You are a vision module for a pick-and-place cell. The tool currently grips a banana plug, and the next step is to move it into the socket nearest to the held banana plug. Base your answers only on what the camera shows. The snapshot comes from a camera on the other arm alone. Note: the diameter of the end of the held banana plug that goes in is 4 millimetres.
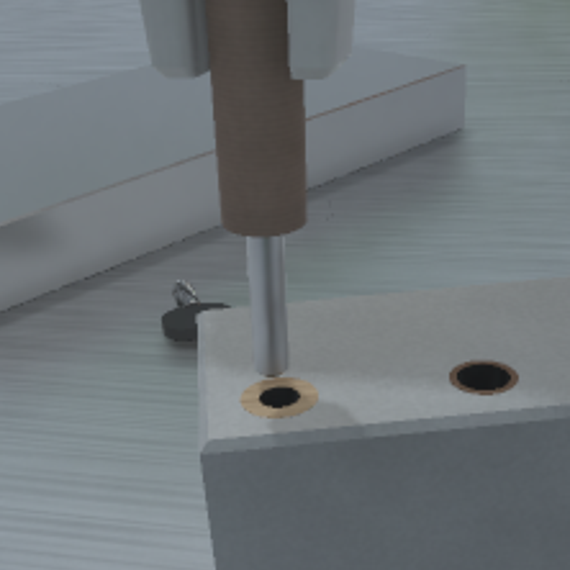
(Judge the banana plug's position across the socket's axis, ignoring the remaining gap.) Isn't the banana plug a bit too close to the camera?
No
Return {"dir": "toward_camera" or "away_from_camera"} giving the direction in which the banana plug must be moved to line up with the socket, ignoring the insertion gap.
{"dir": "toward_camera"}
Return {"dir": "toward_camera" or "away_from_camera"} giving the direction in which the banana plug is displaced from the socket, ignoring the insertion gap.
{"dir": "away_from_camera"}
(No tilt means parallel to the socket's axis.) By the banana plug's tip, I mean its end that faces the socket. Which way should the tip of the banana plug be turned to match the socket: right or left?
Right
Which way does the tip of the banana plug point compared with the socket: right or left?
Left
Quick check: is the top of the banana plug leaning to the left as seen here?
No.
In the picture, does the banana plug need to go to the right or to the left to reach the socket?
It needs to go to the right.
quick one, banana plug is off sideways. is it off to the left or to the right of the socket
to the left
